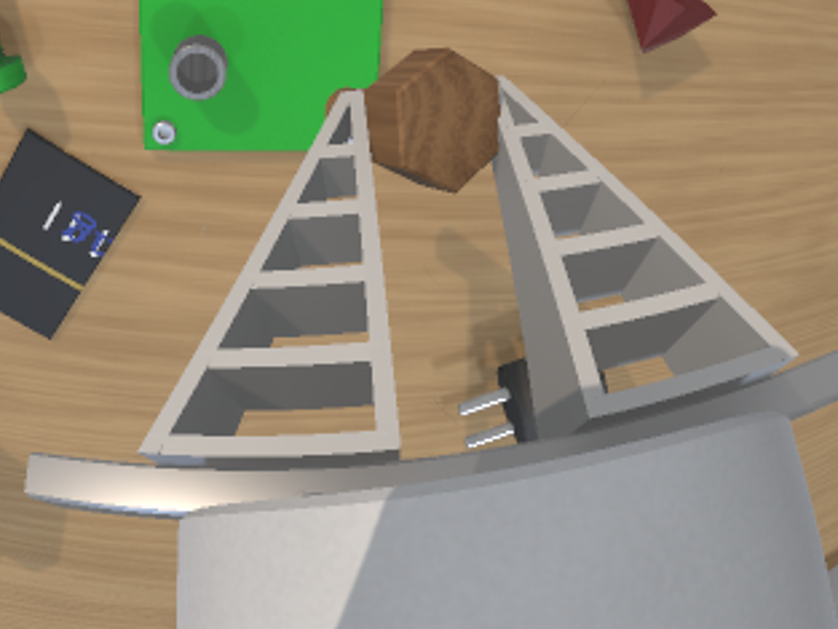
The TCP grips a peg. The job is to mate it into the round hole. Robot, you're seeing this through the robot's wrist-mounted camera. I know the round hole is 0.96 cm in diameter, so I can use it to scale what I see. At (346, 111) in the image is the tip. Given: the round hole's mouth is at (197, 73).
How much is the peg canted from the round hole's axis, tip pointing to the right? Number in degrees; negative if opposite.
-20

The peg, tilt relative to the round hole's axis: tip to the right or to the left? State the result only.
Left

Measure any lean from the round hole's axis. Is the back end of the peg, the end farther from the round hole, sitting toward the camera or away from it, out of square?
Toward the camera

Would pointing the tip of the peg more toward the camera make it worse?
No
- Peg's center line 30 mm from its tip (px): (443, 120)
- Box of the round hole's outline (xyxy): [176, 53, 218, 93]
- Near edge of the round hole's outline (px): (194, 53)
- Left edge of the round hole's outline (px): (176, 75)
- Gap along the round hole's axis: 29.2 mm
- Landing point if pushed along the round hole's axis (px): (326, 67)
